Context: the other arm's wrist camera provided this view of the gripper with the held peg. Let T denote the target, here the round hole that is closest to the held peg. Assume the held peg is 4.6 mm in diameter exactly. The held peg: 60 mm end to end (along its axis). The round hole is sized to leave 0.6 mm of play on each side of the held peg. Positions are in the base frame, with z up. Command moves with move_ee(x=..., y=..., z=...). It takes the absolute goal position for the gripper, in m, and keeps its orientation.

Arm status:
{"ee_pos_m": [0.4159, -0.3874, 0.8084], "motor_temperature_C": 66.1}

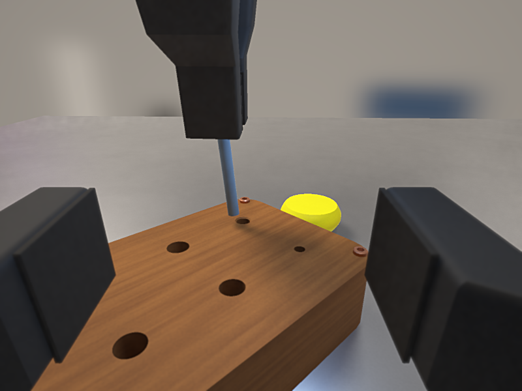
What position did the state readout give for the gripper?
[0.4159, -0.3874, 0.8084]
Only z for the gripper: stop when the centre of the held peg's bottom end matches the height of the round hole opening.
move_ee(x=0.4159, y=-0.3874, z=0.8042)
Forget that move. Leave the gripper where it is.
move_ee(x=0.4159, y=-0.3874, z=0.8084)
